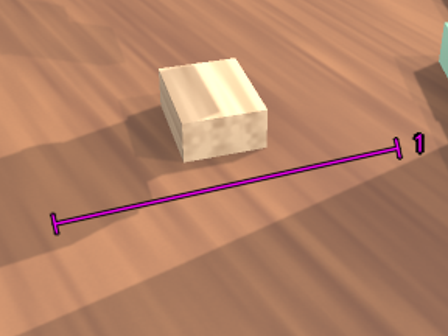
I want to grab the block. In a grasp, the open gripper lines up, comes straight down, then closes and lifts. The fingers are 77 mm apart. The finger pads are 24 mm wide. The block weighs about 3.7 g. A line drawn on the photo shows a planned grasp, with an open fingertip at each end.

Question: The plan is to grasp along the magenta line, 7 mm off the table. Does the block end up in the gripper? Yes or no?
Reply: No
